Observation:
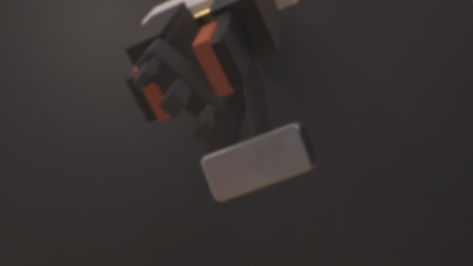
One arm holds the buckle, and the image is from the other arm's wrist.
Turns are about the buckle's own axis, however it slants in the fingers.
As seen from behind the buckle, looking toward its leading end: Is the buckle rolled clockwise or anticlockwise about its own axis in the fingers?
Clockwise
